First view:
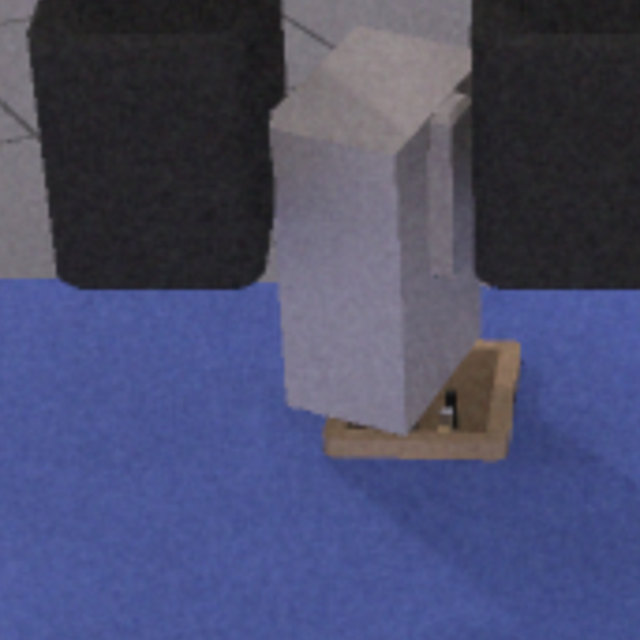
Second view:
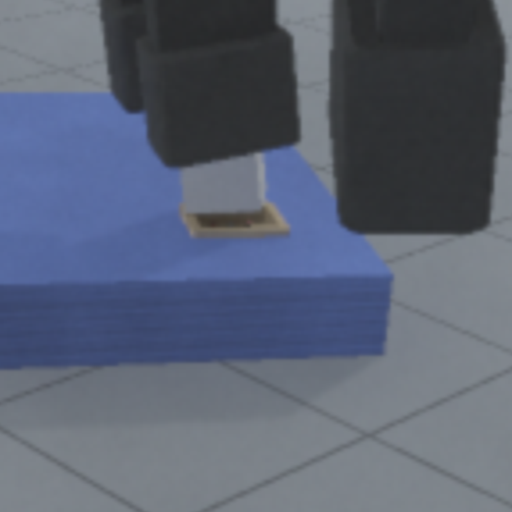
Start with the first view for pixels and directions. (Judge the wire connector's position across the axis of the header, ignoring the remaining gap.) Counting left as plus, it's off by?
2 mm
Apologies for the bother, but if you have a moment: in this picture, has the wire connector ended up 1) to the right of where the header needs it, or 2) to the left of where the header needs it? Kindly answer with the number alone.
2
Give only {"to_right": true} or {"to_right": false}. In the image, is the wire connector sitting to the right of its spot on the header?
{"to_right": false}
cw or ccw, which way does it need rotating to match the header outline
ccw
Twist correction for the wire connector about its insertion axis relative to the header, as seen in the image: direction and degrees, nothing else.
counterclockwise 19°
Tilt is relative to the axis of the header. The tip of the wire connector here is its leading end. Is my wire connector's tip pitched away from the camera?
Yes.
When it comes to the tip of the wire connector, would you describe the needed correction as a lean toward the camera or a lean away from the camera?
Toward
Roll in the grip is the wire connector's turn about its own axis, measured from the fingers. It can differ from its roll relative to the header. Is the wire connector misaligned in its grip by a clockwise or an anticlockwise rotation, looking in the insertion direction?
Clockwise
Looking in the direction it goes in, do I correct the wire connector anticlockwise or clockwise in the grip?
anticlockwise
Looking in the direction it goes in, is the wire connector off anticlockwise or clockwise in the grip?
clockwise
